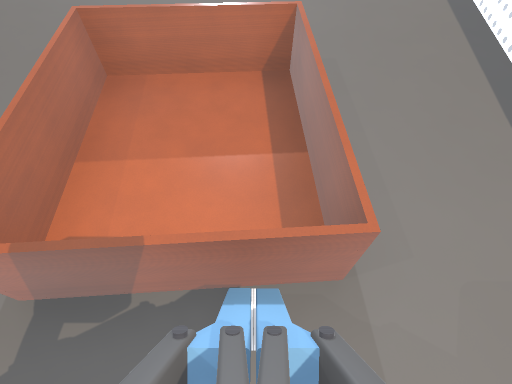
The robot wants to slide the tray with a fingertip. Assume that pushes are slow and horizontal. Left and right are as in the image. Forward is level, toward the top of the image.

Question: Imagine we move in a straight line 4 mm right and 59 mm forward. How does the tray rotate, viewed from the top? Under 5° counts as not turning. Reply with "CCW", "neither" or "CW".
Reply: CCW

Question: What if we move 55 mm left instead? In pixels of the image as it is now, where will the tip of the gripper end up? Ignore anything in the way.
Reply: (122, 307)
